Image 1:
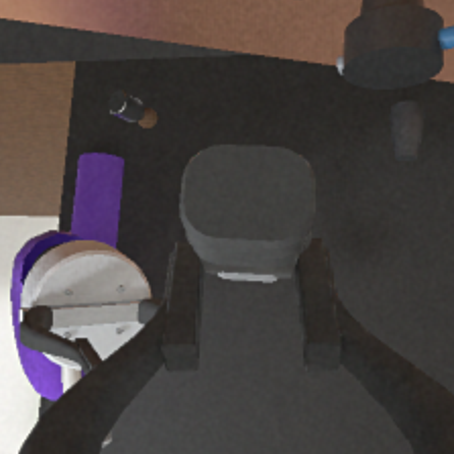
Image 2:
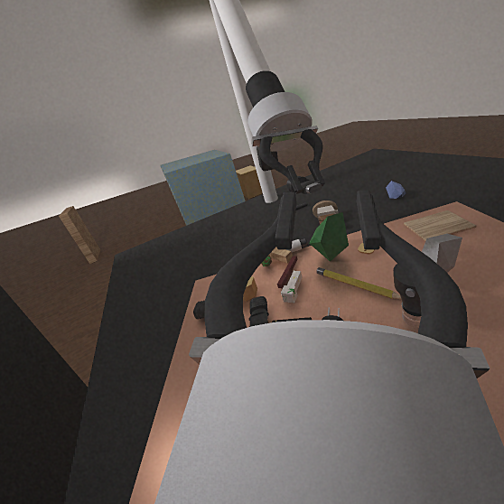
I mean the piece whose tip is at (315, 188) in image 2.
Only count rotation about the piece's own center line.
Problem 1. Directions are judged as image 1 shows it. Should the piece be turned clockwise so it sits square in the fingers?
No
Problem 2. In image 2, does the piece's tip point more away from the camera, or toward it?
Toward
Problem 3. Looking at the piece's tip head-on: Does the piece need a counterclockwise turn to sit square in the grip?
No
